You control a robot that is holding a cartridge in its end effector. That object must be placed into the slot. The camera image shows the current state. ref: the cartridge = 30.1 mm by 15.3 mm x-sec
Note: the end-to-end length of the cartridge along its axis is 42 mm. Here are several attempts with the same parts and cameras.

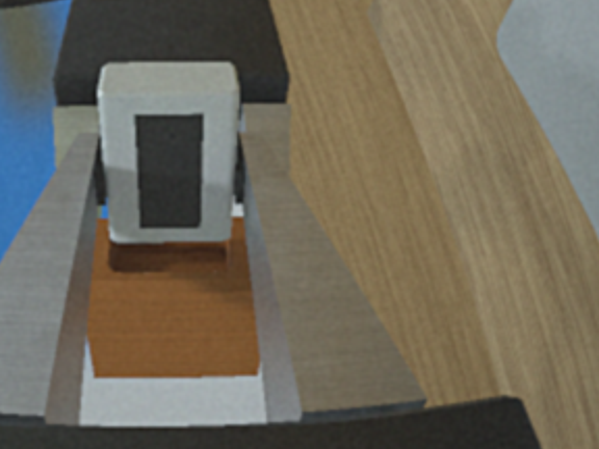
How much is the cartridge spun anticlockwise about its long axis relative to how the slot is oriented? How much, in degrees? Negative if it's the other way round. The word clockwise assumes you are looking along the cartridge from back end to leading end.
0
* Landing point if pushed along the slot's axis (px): (170, 248)

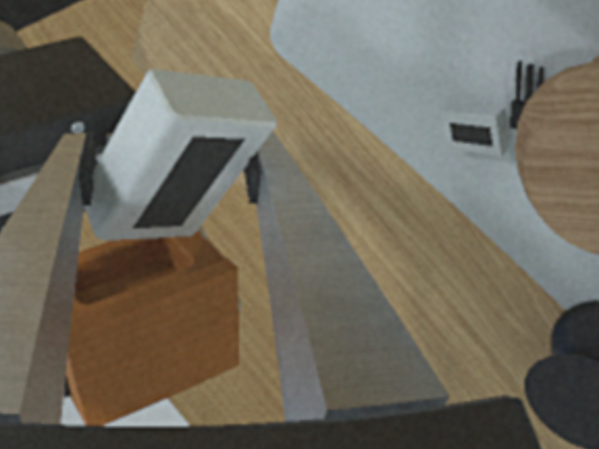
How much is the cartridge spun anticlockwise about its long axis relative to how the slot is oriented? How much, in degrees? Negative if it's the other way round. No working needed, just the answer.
-1
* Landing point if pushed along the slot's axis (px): (142, 250)

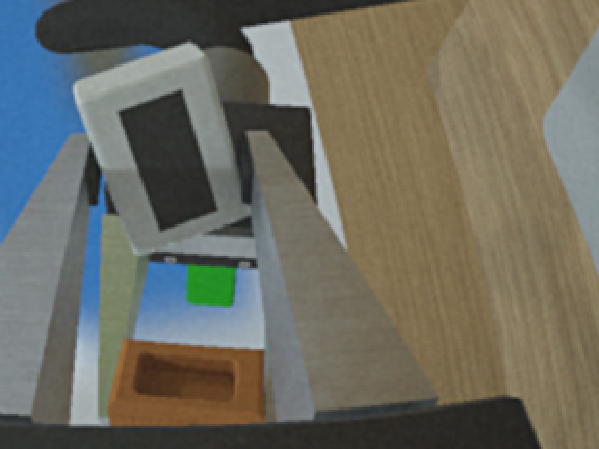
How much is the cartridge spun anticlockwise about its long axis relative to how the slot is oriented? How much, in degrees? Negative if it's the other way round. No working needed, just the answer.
20
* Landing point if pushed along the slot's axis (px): (185, 370)

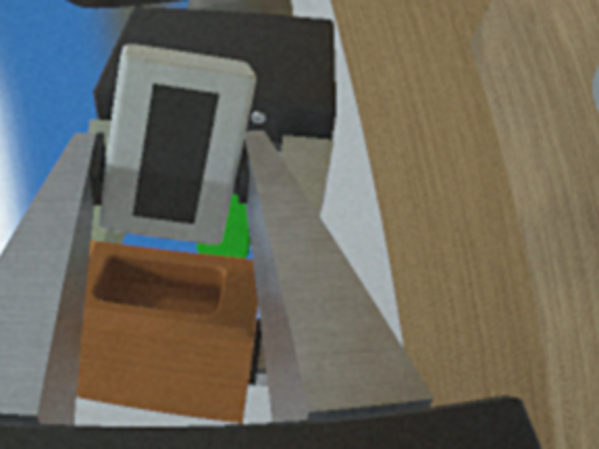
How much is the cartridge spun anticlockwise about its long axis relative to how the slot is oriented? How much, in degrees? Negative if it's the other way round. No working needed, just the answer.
11
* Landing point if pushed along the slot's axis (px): (161, 266)

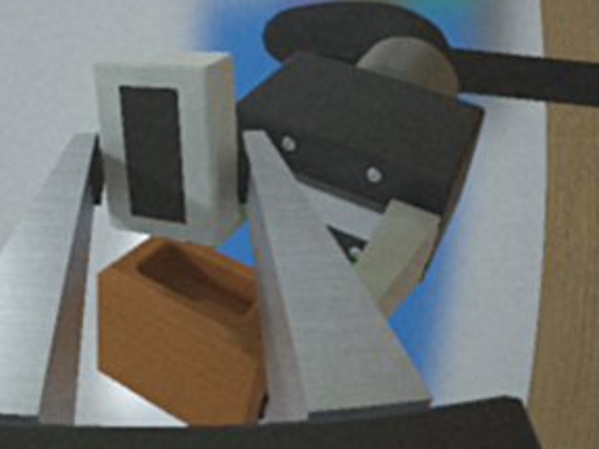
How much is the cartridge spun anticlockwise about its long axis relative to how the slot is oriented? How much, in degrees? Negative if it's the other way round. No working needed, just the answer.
9
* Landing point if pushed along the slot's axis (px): (169, 268)
